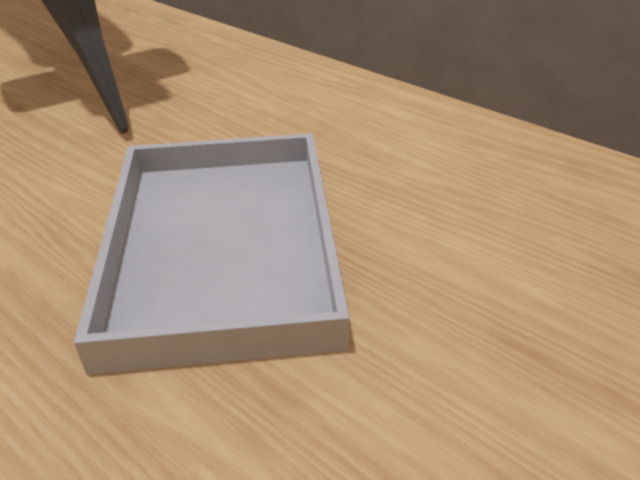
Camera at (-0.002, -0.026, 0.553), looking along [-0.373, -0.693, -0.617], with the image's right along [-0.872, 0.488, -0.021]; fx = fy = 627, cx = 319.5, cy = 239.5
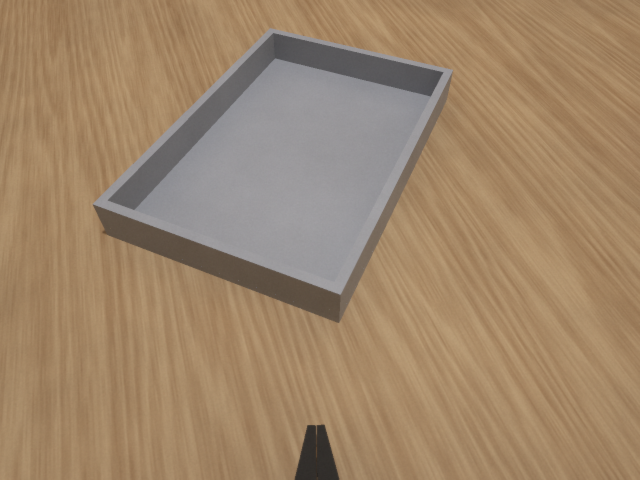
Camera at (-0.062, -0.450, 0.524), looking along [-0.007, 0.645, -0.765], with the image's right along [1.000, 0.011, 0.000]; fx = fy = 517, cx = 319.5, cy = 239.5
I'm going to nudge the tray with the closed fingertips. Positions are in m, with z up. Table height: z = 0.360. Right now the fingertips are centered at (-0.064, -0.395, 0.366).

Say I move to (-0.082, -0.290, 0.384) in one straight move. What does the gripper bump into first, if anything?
The tray

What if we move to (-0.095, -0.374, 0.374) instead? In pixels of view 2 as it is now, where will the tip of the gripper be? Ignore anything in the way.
(219, 358)

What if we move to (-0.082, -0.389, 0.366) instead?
(258, 415)

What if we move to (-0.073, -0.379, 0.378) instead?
(288, 370)
